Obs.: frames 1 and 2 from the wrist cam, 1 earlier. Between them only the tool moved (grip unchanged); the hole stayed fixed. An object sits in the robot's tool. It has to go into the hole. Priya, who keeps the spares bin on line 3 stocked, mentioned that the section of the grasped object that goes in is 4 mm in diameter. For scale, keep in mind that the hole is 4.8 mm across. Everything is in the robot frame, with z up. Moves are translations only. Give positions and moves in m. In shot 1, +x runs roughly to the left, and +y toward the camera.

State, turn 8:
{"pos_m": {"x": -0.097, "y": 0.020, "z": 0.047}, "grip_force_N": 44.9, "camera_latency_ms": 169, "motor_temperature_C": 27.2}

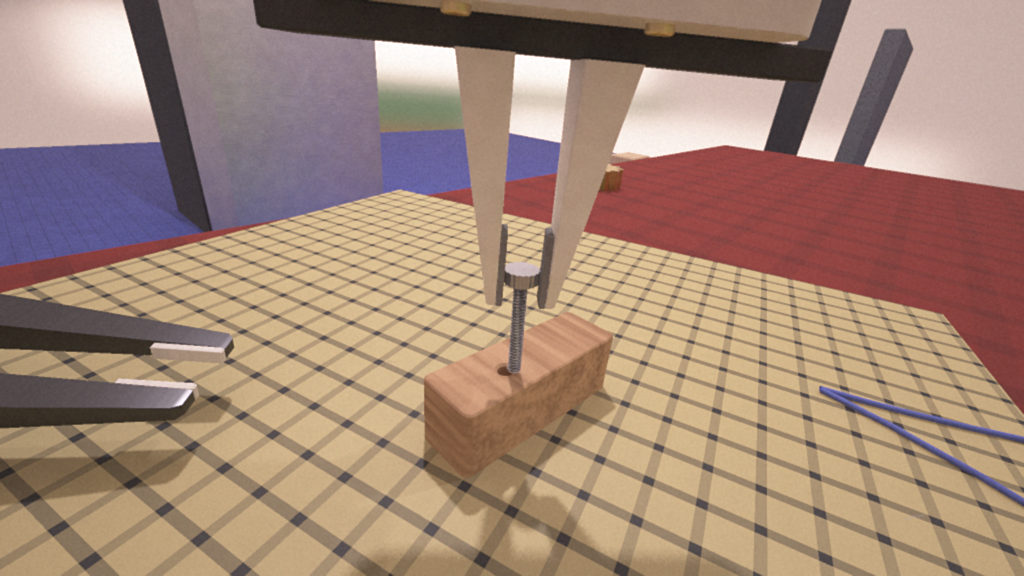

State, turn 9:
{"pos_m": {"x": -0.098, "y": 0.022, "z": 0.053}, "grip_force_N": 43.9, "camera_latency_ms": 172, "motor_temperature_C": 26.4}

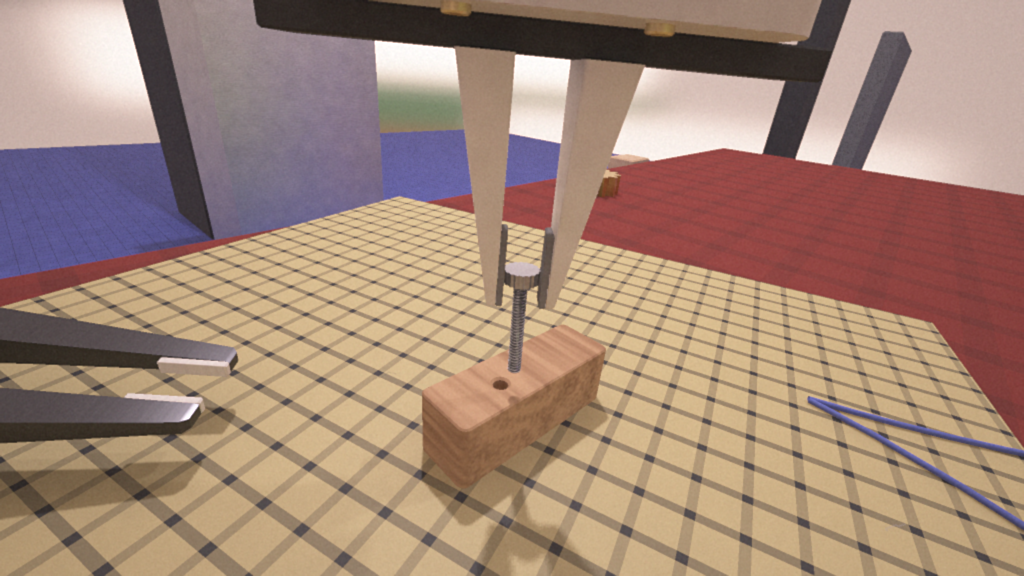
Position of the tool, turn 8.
{"x": -0.097, "y": 0.020, "z": 0.047}
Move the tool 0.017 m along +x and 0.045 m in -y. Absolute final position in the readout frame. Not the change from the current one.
{"x": -0.081, "y": -0.023, "z": 0.053}
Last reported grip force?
43.9 N
